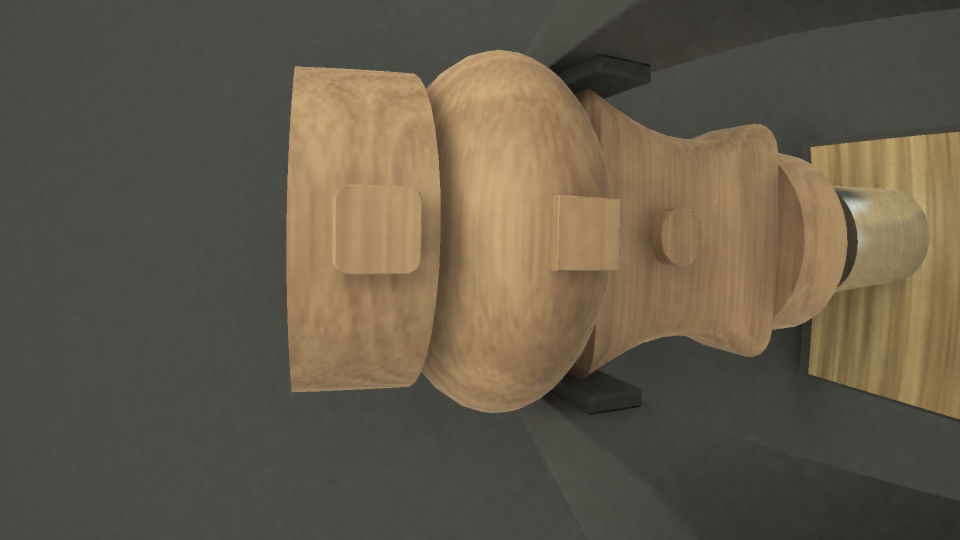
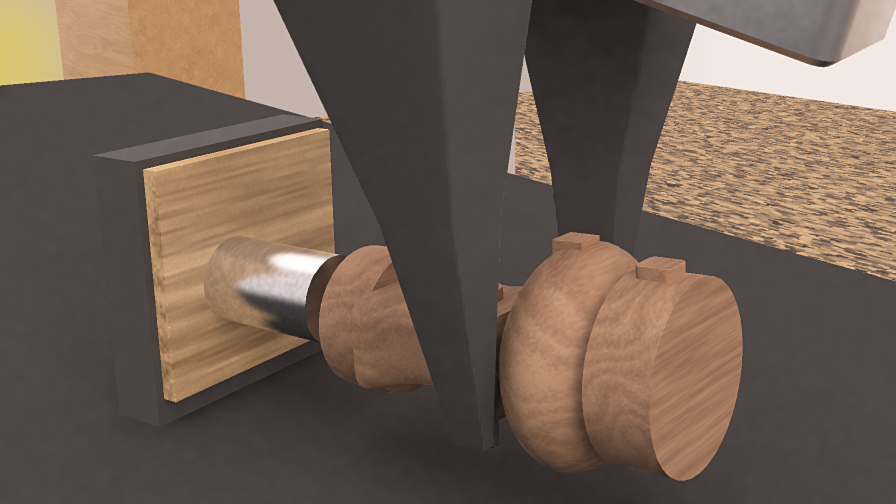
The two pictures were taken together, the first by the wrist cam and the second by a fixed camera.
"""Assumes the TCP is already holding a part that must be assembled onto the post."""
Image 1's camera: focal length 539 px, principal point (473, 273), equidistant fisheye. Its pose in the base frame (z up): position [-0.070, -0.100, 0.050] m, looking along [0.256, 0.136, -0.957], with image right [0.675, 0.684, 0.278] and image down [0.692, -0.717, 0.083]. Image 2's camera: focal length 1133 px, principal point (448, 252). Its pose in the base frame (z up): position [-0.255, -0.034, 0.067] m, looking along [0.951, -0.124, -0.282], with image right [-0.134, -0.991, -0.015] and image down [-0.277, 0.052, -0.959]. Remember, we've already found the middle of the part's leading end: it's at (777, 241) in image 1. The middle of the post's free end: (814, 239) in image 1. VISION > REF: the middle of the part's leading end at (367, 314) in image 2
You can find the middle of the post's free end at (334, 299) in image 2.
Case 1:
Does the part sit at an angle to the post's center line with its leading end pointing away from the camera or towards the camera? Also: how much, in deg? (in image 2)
away, 4.9°
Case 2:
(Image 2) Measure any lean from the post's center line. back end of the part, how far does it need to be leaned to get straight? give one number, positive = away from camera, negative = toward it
+4.9°
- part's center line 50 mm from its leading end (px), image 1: (530, 232)
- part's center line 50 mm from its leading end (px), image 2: (555, 350)
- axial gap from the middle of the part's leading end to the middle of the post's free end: 9.2 mm
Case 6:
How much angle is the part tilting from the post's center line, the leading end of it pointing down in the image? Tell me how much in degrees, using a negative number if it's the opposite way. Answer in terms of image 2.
+1.3
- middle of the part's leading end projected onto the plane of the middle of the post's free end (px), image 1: (807, 239)
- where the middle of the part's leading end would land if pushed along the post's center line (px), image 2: (335, 307)
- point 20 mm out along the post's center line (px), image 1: (743, 244)
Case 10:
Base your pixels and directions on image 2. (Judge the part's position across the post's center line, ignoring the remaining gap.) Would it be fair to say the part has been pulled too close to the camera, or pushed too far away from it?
pushed
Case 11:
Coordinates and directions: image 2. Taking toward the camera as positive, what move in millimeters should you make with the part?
0.8 mm
